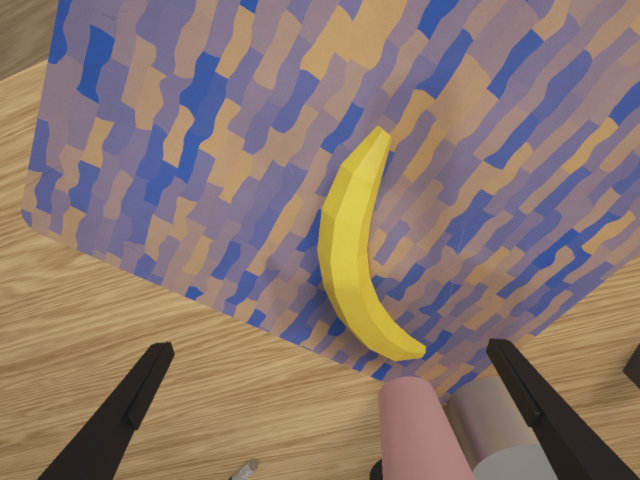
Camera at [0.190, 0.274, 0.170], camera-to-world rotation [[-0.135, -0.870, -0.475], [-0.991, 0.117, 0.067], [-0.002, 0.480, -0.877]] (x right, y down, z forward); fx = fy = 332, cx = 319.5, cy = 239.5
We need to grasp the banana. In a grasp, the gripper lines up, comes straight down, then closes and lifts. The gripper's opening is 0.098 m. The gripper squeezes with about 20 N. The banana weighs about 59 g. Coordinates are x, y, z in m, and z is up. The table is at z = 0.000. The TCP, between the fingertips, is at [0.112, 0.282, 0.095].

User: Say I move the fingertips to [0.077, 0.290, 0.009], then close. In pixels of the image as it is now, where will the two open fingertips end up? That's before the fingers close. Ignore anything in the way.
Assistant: [237, 280] and [403, 278]

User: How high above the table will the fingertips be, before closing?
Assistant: 0.009 m

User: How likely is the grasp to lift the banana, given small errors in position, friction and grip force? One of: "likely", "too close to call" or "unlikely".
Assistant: likely

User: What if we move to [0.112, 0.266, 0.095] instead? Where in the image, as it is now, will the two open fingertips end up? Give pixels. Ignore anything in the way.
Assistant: [221, 342] and [539, 339]

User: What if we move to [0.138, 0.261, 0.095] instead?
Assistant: [214, 271] and [576, 267]

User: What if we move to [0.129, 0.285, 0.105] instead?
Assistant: [124, 329] and [496, 325]

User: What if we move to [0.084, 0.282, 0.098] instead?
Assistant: [197, 410] and [482, 408]

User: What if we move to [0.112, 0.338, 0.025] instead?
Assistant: [120, 253] and [312, 250]

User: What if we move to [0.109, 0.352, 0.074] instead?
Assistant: [23, 329] and [275, 326]
